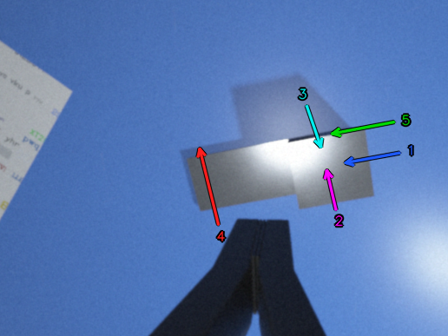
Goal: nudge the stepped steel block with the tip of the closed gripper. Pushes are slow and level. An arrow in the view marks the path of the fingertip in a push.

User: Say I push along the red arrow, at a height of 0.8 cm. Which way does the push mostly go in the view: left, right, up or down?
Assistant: up

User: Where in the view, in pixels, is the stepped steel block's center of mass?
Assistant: [308, 167]

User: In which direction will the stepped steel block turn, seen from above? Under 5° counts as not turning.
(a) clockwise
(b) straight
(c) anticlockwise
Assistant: a
